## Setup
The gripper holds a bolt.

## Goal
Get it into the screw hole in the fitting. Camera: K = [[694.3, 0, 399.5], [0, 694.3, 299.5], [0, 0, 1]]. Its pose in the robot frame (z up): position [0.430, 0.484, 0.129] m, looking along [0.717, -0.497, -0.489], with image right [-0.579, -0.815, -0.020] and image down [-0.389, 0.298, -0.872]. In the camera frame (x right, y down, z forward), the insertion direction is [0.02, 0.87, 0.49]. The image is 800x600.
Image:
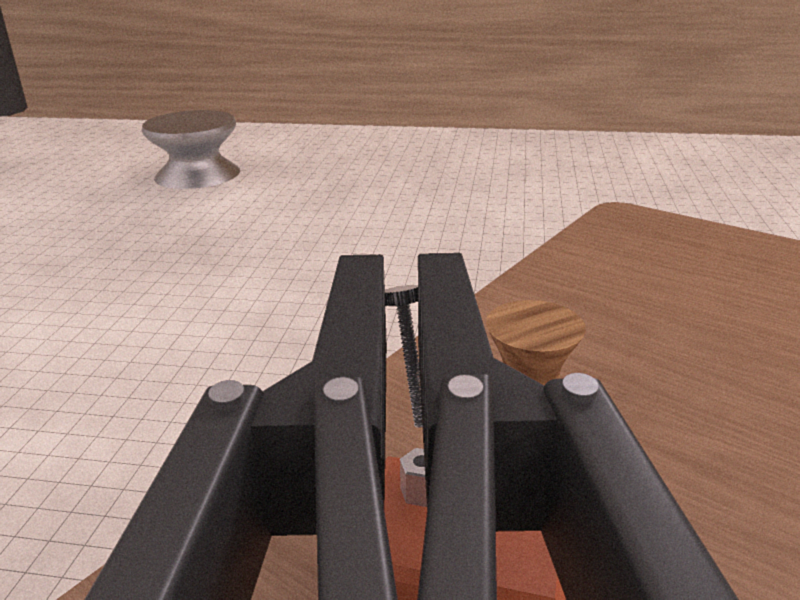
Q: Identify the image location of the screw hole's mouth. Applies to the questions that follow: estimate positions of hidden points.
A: (421, 461)
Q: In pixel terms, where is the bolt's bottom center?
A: (421, 425)
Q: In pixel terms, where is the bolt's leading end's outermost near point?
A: (421, 428)
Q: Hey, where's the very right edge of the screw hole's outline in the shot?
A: (430, 461)
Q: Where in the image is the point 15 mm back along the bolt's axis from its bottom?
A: (410, 351)
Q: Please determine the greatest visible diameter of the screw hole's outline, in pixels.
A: 17
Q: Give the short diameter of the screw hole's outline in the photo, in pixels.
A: 12
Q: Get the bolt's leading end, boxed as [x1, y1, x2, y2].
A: [414, 422, 428, 428]
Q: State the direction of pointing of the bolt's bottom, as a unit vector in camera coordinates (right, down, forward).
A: [0.15, 0.98, 0.16]
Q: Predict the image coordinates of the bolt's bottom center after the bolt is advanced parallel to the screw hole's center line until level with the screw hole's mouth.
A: (421, 471)
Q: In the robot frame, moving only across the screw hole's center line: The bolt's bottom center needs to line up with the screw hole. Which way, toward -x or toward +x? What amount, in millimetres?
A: 2.5 mm +x
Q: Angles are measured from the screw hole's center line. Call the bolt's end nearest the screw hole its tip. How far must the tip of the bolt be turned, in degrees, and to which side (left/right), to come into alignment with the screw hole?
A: 8 degrees, left
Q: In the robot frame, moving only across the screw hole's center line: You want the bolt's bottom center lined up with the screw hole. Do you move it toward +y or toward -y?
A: -y
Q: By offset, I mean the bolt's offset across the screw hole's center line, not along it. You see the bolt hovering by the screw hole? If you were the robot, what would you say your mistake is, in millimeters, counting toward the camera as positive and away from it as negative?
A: +3.2 mm
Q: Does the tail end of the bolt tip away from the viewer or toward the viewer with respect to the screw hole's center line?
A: away
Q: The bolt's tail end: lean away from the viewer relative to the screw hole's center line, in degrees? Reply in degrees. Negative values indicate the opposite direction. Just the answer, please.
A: 20
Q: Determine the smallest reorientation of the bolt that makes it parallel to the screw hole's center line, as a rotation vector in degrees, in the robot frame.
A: [-5, -21, 0]
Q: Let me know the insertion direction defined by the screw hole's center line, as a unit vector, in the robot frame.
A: [0.00, 0.00, -1.00]
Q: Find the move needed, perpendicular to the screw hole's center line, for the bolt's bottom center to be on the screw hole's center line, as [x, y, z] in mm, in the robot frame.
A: [2.5, -1.9, 0.0]
